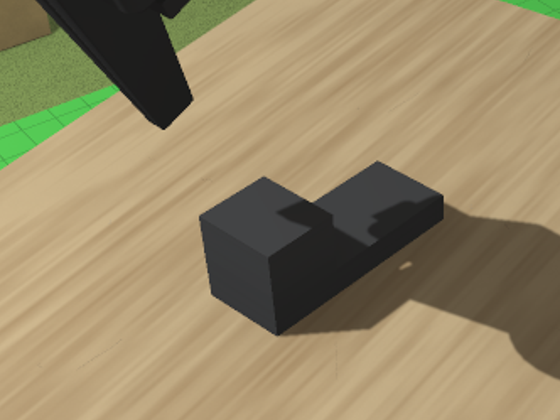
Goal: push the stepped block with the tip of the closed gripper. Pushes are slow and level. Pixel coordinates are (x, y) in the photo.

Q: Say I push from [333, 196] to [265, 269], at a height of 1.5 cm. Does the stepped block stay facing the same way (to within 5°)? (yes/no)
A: no
